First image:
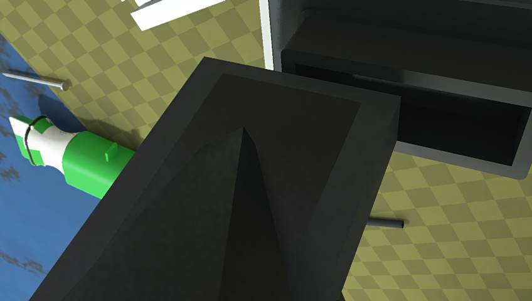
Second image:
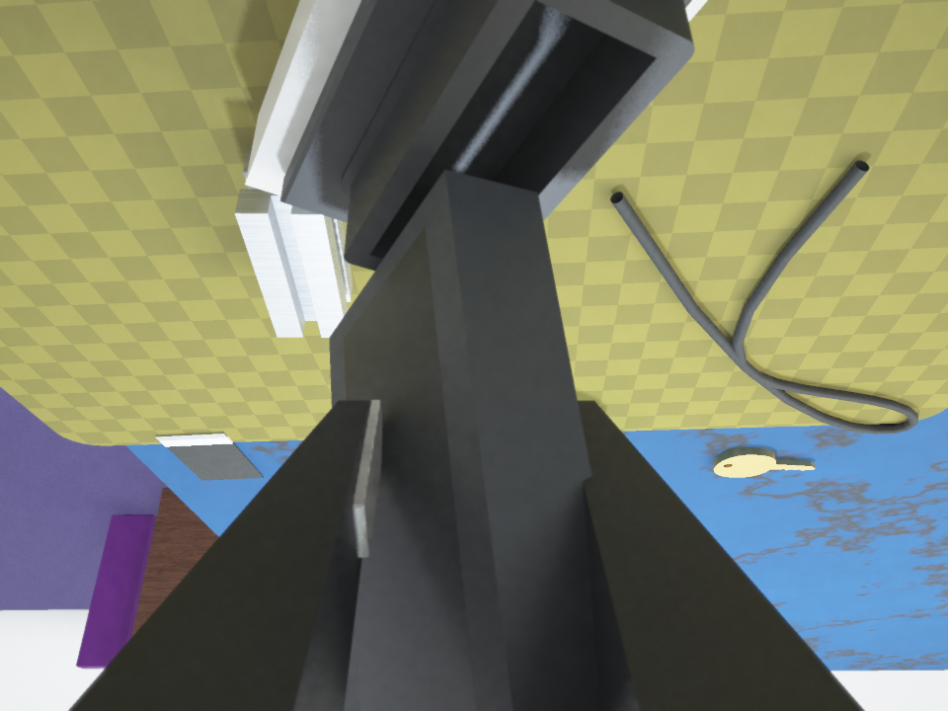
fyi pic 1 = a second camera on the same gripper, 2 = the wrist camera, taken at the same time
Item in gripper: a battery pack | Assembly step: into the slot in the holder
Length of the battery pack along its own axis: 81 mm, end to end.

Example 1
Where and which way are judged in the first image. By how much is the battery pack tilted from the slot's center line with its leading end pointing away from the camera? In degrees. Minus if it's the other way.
-7
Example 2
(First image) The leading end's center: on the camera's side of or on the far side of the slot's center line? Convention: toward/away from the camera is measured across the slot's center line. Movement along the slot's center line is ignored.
far side
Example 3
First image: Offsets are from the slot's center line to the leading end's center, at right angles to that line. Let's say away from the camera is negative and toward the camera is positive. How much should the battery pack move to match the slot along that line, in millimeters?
+9.1 mm
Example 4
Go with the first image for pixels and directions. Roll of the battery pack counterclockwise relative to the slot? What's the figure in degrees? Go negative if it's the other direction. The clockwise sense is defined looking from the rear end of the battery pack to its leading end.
0
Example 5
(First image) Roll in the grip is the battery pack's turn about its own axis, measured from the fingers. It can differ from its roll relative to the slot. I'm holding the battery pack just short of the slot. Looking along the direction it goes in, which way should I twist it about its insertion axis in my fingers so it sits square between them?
Counterclockwise
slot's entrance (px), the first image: (400, 113)
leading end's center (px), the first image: (298, 96)
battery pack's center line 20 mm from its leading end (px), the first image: (270, 150)
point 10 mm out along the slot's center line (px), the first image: (391, 138)
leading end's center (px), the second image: (420, 272)
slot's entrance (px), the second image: (491, 171)
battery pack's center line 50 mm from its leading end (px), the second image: (447, 538)
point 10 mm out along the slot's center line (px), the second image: (492, 219)
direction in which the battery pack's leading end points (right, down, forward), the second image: [-0.11, -0.89, 0.45]
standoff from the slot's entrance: 1.6 mm
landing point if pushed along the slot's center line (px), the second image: (420, 266)
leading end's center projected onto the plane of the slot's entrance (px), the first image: (300, 93)
